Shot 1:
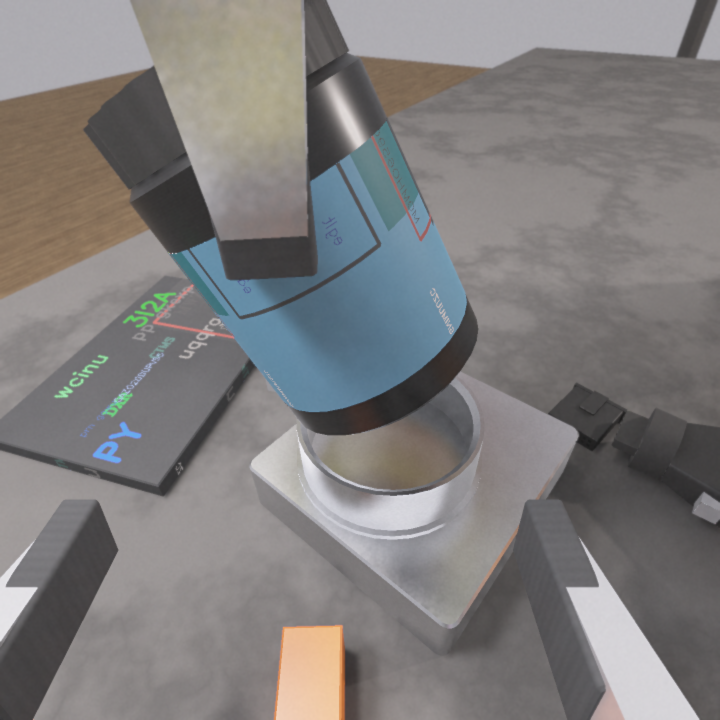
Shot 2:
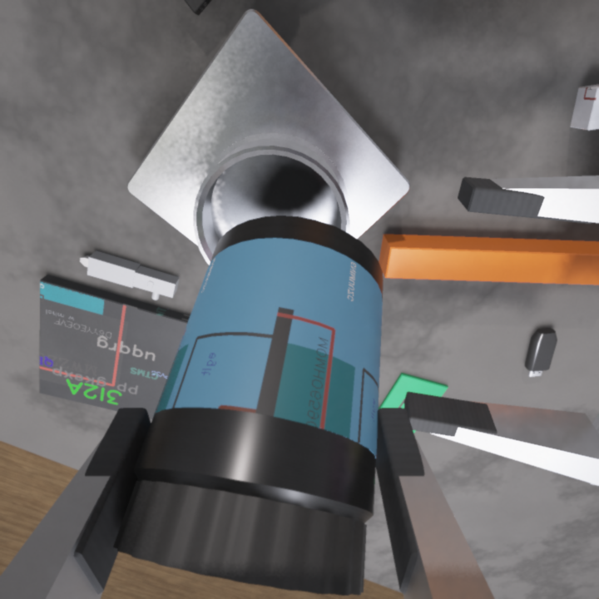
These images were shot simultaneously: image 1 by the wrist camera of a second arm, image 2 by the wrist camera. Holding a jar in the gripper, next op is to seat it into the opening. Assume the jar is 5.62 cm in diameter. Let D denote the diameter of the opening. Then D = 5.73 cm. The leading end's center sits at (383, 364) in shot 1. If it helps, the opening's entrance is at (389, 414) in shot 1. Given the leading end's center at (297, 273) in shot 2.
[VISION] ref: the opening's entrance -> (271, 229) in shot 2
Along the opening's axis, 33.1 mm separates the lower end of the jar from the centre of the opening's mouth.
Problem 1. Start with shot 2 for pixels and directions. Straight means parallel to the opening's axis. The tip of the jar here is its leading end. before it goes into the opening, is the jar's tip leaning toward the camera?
yes
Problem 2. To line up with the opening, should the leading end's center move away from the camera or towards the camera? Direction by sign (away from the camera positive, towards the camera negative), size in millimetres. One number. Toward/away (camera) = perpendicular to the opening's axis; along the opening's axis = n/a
-2.2
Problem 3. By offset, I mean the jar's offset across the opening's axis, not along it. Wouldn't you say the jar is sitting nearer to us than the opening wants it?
No
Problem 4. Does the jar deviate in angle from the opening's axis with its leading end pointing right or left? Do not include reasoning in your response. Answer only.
Right
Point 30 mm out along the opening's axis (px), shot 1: (391, 347)
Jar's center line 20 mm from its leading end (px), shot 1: (349, 307)
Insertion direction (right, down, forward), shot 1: [0.02, 0.75, 0.66]
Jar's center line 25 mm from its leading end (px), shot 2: (284, 339)
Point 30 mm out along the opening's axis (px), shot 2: (266, 260)
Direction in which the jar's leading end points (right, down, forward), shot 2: [0.15, -0.83, 0.54]
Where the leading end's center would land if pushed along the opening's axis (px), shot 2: (298, 237)
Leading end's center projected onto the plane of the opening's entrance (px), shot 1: (382, 439)
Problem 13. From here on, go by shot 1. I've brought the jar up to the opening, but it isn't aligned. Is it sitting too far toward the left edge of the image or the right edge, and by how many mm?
The left edge, 2.1 mm
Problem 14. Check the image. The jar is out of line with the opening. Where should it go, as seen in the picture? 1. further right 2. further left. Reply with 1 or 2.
1
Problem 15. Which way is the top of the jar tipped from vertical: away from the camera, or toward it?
away
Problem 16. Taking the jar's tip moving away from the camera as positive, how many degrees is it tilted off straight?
-6.8°
